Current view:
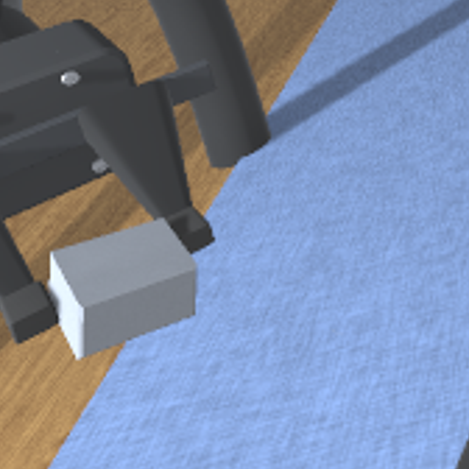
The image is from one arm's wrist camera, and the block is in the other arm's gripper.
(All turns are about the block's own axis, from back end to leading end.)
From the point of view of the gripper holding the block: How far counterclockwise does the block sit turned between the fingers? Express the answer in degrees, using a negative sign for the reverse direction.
14
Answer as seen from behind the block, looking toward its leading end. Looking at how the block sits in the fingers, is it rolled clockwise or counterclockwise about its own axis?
Counterclockwise
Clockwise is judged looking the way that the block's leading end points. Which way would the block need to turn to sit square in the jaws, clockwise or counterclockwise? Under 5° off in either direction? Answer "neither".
Clockwise
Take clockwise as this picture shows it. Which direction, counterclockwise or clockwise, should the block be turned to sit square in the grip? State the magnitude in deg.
14° counterclockwise
